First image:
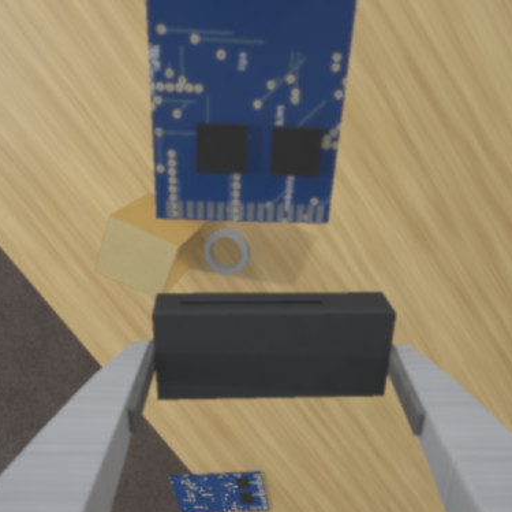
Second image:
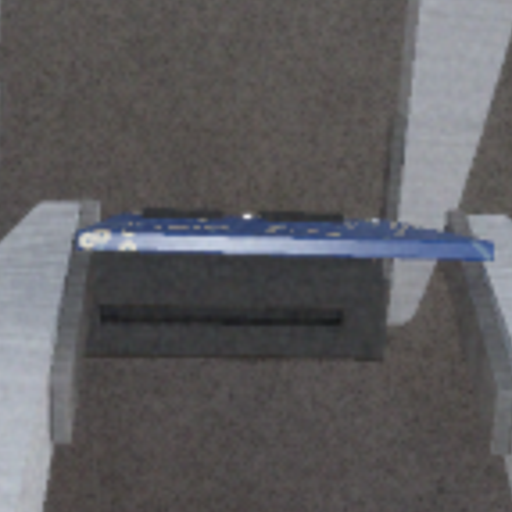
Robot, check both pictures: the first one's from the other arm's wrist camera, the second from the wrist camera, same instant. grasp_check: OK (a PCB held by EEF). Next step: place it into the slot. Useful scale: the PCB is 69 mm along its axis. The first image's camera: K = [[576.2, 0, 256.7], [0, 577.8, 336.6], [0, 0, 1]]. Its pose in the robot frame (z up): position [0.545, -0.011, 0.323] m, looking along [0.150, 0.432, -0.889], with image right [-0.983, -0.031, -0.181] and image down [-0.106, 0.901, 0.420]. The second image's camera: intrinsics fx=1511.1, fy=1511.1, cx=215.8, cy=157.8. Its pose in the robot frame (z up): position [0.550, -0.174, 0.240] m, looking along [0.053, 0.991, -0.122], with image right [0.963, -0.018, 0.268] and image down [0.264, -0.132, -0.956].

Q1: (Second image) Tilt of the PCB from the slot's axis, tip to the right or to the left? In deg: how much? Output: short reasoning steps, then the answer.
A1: Tip at (256, 223)
50 mm back along its center line: (275, 237)
If it were straight, that would be at (285, 296)
The difference has a component of 9.7 px to the left
At about 10.42 px/mm, that's 9.7 / 10.42 = 0.9 mm
Its tail end leans asin(0.9 / 50) = 1° that way, so its tip points to the right
Final answer: right, 1°
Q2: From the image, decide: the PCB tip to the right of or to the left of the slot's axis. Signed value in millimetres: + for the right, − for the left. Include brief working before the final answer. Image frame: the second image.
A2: Tip at (256, 223), slot at (221, 317)
Gap along the axis ≈ 25.8 mm
Pushed straight in, it lands at (247, 198)
Its miss has a component of 26.1 px to the right
Scale that way ≈ 6.83 px/mm
Offset = 26.1 / 6.83 = 3.8 mm
Final answer: 3.8
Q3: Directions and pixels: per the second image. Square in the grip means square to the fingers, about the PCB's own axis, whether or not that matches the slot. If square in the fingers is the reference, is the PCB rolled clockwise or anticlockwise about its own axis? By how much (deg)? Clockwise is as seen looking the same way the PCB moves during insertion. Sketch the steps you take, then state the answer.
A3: Across its tip, its midline runs from (256, 229) to (257, 217)
Square in the fingers, that would run from (256, 229) to (257, 217)
So it's rolled about 0°
Final answer: 0°
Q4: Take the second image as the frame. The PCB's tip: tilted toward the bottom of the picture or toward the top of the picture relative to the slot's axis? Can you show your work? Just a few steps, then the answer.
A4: Tip at (256, 223)
50 mm back along its center line: (275, 237)
If it were straight, that would be at (285, 296)
The difference has a component of 58.4 px toward the top of the picture
At about 10.31 px/mm, that's 58.4 / 10.31 = 5.7 mm
Its tail end leans asin(5.7 / 50) = 7° that way, so its tip points toward the bottom of the picture
Final answer: down
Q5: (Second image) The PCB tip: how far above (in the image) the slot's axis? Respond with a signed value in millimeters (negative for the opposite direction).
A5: 17.6
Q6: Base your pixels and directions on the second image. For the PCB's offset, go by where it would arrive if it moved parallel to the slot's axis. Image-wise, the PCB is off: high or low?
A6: High
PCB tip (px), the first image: (242, 220)
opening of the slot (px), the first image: (252, 301)
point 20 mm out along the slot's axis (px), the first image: (253, 223)
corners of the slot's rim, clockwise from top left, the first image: (181, 299), (321, 298), (323, 302), (180, 303)
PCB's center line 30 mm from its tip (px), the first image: (249, 57)
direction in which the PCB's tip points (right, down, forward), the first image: [-0.05, 0.83, 0.56]
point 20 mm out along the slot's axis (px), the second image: (225, 347)
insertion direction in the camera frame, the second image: [-0.03, -0.10, 0.99]
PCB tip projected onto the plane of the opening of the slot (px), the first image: (241, 333)
